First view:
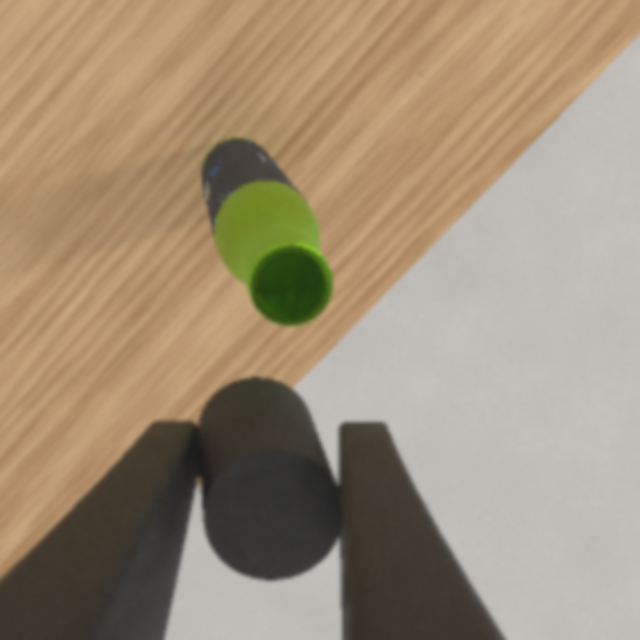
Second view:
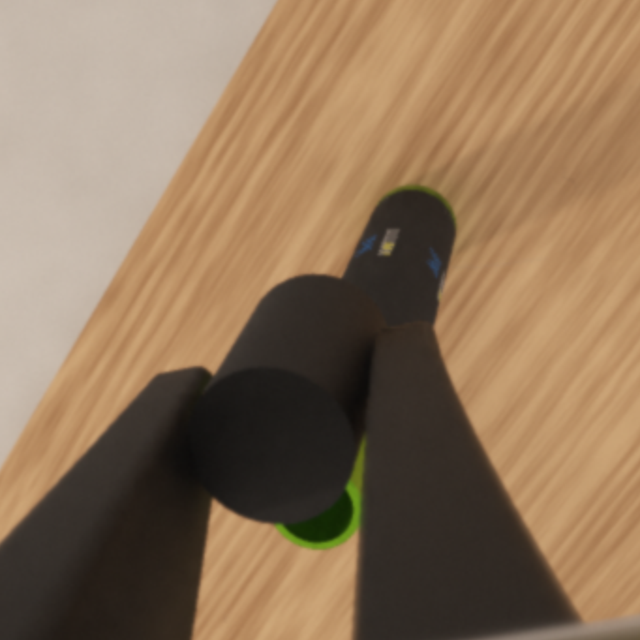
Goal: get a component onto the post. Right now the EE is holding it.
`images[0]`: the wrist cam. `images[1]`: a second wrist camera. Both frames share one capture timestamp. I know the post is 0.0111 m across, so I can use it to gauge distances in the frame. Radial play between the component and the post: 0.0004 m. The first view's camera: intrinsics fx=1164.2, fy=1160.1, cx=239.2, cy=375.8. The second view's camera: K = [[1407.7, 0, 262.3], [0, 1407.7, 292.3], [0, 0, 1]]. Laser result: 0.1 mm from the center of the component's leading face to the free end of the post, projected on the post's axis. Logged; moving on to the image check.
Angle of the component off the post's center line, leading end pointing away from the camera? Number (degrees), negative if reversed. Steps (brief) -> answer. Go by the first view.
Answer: If it were straight, the component would be seen about 20° from end-on
It's seen about 20° from end-on
Its back end leans 20 - 20 = 0°
Answer: 0
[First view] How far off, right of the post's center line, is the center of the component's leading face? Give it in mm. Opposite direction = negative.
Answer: -10.4
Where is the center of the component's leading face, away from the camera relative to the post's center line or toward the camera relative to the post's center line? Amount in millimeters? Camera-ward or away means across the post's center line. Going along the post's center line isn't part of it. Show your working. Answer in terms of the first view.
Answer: The first view: leading end at (255, 432), post at (291, 285)
The second view: leading end at (318, 340), post at (314, 507)
Let g be the gap along the axis, d the offset away from the first view's camera, and s the offset to the right in the first view
s ≈ -10.4 mm
In the first view it looks 15.5 mm out along the axis: 0.24 g + 0.96 d + 0.14 s = 15.5
In the second view it looks -17.2 mm out along the axis: 0.48 g - 0.6 d + 0.64 s = -17.2
Solving: g = 0.1 mm, d = 17.6 mm
Answer: 17.6 mm away
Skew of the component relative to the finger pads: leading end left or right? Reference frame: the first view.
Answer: Left
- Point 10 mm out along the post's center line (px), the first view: (299, 303)
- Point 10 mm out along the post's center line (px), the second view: (299, 549)
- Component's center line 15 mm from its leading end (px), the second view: (295, 392)
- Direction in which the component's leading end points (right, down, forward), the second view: [0.19, -0.31, 0.93]
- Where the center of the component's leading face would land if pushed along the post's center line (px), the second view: (318, 340)
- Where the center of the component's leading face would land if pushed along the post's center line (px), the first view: (255, 431)
